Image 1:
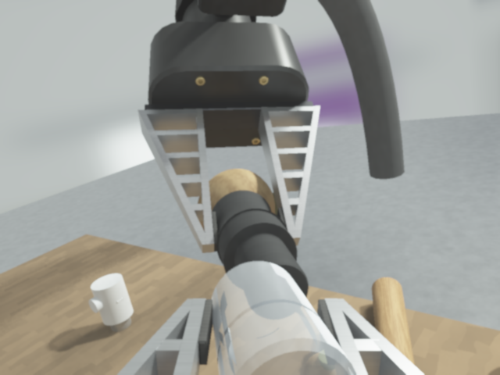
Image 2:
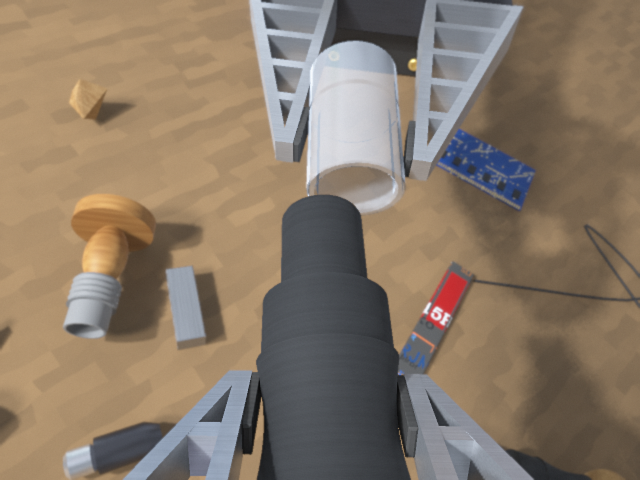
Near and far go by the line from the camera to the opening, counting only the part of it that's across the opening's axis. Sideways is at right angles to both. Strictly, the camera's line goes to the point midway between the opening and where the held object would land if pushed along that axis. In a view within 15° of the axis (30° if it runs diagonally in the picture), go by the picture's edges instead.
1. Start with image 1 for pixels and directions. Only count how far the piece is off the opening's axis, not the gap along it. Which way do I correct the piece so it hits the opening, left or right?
left
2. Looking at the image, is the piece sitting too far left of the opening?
No
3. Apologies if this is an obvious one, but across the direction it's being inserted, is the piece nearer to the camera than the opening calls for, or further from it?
further
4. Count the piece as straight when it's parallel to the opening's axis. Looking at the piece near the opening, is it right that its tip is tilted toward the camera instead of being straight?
No
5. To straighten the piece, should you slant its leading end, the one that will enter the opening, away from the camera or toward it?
toward
